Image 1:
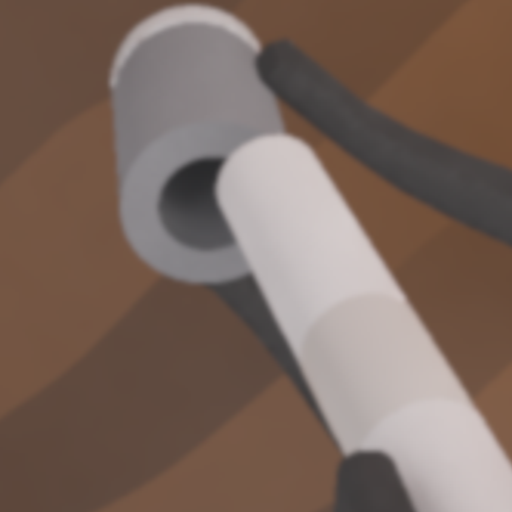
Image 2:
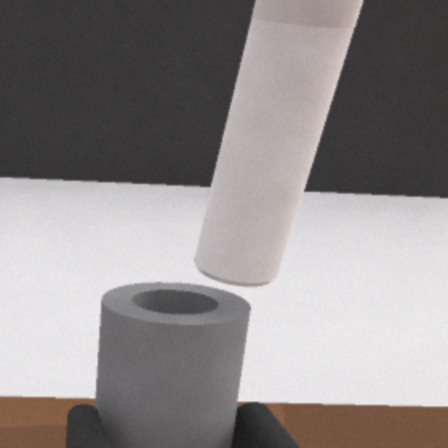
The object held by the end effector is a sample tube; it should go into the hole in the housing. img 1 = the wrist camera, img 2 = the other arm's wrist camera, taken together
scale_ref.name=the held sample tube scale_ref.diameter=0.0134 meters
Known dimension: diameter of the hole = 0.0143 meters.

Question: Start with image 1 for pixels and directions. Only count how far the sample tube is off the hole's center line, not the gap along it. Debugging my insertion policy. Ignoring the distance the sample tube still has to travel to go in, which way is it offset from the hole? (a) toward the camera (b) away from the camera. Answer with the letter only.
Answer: a

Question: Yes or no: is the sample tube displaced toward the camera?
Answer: Yes

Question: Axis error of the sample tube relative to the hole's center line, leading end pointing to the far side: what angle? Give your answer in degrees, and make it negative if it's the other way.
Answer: -4.3

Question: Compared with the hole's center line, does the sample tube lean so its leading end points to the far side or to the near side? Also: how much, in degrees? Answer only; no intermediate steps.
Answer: Near side, 4.3 degrees

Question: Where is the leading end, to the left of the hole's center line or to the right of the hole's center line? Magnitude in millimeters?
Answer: Right, 7.8 mm

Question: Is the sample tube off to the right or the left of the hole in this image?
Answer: The right

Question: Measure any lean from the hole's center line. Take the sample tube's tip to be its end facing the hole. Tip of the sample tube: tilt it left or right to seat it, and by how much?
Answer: Right by 8.6°

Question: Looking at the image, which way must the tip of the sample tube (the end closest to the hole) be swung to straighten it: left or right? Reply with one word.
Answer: right
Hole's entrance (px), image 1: (210, 204)
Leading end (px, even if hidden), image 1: (265, 179)
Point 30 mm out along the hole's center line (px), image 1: (231, 323)
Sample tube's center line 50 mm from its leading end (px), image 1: (397, 412)
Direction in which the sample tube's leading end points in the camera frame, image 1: [-0.17, -0.61, 0.78]
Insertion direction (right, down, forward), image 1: [-0.01, -0.59, 0.81]
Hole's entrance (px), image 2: (174, 301)
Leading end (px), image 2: (233, 271)
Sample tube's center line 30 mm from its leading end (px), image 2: (286, 80)
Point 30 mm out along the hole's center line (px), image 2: (193, 114)
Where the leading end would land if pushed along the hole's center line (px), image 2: (229, 302)
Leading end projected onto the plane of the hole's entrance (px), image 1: (261, 161)
